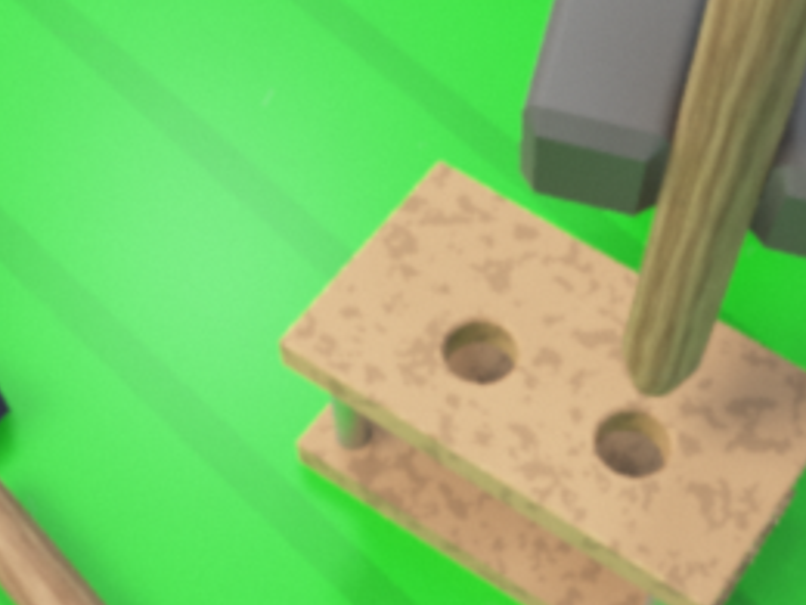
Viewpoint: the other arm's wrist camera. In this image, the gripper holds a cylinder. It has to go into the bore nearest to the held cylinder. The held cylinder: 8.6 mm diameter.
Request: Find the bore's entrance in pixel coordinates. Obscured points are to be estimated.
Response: x=634, y=441
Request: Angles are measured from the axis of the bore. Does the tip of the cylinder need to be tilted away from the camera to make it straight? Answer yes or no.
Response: yes
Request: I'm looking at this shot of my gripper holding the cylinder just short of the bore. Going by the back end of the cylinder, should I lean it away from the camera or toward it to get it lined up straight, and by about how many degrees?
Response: Toward the camera, 3.0°
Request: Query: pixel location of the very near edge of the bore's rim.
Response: x=624, y=473
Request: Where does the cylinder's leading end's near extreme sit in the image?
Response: x=648, y=396
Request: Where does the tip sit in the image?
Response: x=653, y=377
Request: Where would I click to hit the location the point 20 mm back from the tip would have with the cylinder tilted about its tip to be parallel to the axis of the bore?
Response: x=688, y=263
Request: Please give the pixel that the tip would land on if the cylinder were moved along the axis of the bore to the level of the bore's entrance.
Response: x=637, y=430
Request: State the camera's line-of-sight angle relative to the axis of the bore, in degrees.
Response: 30.4
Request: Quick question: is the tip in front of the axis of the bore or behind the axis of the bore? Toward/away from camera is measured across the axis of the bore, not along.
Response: behind
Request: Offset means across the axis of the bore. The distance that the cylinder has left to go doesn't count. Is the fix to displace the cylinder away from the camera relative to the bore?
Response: No
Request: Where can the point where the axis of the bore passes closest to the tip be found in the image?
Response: x=650, y=389
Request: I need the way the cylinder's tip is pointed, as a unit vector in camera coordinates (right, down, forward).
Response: [-0.06, 0.44, 0.90]
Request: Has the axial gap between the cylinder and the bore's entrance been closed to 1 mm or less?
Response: no
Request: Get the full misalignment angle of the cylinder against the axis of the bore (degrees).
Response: 3.0
